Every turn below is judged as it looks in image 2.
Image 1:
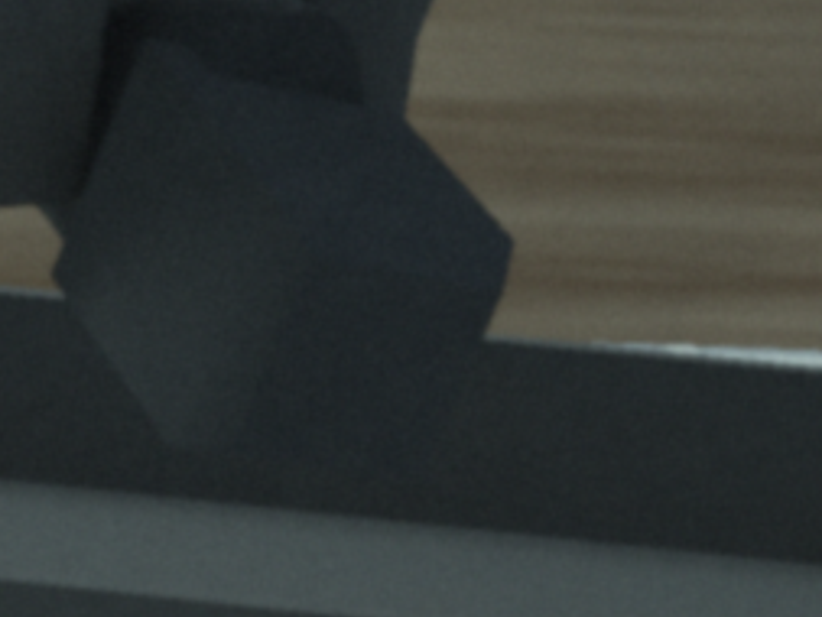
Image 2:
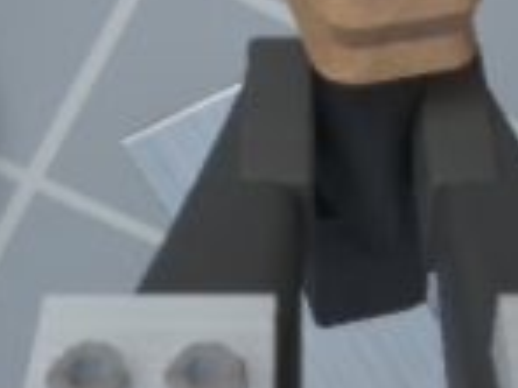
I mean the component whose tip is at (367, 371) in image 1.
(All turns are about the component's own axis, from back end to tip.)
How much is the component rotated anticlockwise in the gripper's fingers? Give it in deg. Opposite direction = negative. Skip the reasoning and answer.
15.4
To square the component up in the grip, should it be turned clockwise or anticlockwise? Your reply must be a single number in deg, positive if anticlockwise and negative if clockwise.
-15.4
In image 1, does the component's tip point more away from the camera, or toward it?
Toward
